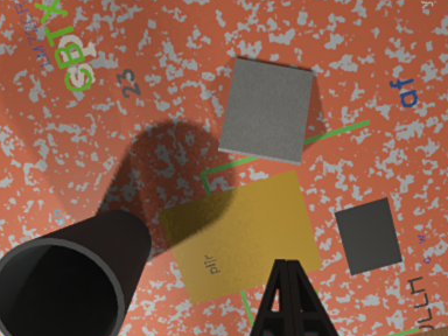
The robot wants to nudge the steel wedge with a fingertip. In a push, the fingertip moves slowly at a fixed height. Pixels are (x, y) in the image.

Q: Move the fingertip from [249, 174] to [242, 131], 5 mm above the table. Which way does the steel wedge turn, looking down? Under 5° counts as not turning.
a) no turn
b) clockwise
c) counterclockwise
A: b
